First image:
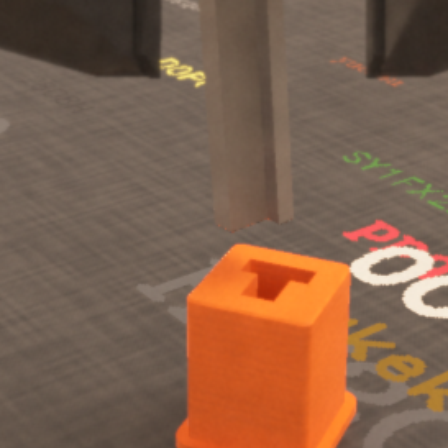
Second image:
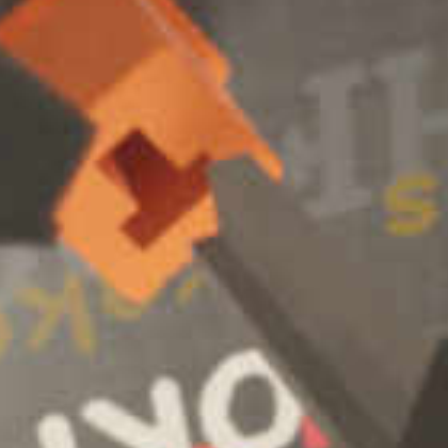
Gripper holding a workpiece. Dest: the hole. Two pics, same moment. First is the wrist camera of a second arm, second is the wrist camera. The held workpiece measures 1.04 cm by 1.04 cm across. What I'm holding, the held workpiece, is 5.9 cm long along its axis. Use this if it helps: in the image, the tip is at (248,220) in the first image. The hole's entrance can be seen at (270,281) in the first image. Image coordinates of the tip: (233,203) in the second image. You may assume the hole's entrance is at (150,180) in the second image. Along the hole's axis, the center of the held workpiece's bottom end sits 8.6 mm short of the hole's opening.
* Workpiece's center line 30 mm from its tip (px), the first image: (237,43)
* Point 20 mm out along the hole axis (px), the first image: (272,168)
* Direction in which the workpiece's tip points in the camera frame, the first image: [0.04, 0.92, 0.39]
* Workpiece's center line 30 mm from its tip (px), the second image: (370,360)
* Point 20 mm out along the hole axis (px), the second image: (209,281)
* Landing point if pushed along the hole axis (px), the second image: (207,164)
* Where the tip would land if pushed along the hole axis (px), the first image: (248,267)
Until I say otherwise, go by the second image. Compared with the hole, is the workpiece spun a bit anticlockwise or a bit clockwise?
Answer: clockwise
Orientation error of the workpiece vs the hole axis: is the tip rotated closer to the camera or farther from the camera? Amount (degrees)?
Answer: Farther, 1°
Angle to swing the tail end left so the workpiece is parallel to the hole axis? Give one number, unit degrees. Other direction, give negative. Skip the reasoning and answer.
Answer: +4
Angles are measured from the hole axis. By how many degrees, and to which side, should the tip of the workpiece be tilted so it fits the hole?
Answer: 4° to the right
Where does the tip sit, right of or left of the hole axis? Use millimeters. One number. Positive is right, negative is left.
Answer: +5.6
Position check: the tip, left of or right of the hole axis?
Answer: Right
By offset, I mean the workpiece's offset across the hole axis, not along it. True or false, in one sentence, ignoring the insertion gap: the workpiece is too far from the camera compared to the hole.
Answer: True, it is too far from the camera.
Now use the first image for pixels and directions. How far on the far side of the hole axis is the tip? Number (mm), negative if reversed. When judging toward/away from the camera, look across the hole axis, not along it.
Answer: +4.7
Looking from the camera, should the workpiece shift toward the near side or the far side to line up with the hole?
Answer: Near side
